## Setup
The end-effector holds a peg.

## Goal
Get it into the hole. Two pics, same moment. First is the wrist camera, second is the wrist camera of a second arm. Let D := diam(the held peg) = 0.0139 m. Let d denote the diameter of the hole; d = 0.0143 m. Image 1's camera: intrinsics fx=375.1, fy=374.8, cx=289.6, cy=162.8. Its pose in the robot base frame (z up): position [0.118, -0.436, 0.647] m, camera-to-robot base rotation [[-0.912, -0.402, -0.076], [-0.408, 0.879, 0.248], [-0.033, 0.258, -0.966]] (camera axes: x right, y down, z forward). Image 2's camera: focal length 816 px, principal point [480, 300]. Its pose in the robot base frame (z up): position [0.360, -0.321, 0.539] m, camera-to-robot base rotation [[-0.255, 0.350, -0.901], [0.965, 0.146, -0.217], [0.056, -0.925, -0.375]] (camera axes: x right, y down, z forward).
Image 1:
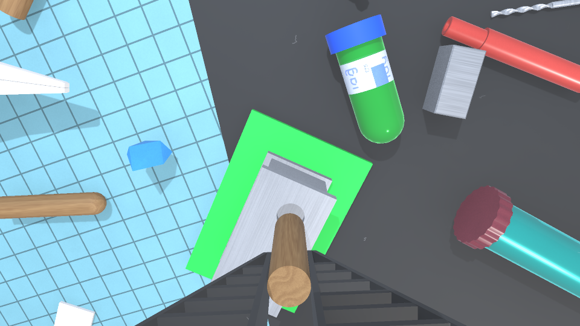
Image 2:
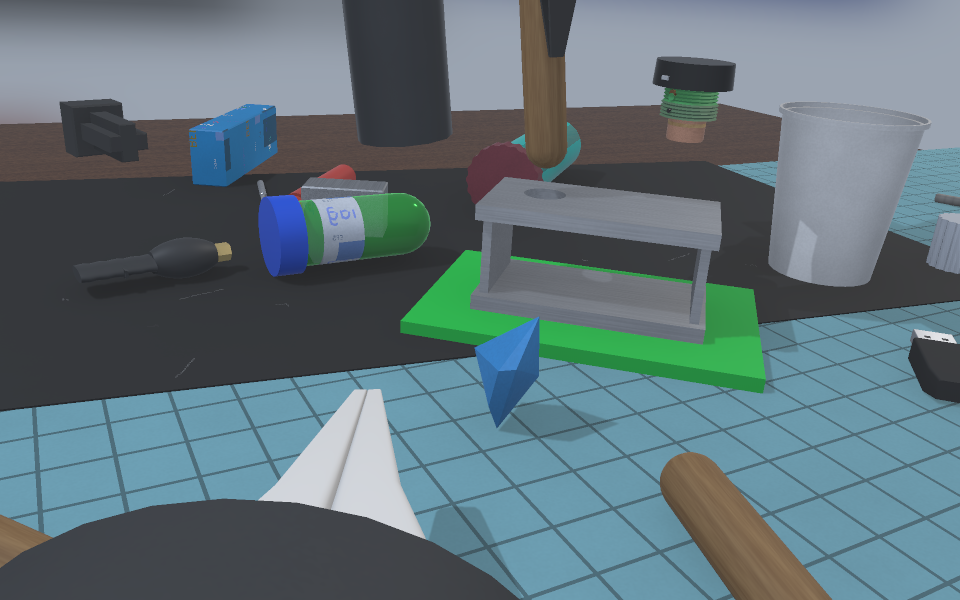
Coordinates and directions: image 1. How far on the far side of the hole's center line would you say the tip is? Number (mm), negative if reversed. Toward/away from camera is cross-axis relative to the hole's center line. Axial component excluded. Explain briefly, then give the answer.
Image 1: tip at [289, 223], hole at [290, 216]
Image 2: tip at [547, 167], hole at [545, 193]
Let g be the gap along the axis, d the offset away from image 1's camera, and s the offset to the right in image 1
s ≈ -0.1 mm
In image 1 it looks 3.4 mm out along the axis: 0.39 g + 0.92 d = 3.4
In image 2 it looks 8.7 mm out along the axis: 0.97 g + 0.04 d + 0.24 s = 8.7
Solving: g = 9.0 mm, d = -0.1 mm
Final answer: -0.1
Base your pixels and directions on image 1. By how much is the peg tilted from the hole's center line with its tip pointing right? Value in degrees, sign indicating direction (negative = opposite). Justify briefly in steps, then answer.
Tip at [289, 223]
50 mm back along its center line: [289, 266]
If it were straight, that would be at [284, 281]
The difference has a component of 3.1 px right
At about 2.81 px/mm, that's 3.1 / 2.81 = 1.1 mm
Its rear end leans asin(1.1 / 50) = 1° that way, so its tip points left
Final answer: -1
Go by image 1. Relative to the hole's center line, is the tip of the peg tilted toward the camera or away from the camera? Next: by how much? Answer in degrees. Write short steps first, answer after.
If it were straight, the peg would be seen about 24° from end-on
It's seen about 17° from end-on
Its rear end leans 24 - 17 = 7° toward the camera, so its tip points away from the camera
Final answer: away, 7°
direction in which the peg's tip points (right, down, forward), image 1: [0.00, -0.14, 0.99]
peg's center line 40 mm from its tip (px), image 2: [542, 43]
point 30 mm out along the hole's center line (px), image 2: [553, 104]
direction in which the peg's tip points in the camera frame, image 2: [0.06, 0.93, 0.36]
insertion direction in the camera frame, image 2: [-0.06, 0.93, 0.38]
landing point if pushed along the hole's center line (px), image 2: [544, 194]
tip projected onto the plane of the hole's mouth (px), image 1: [290, 216]
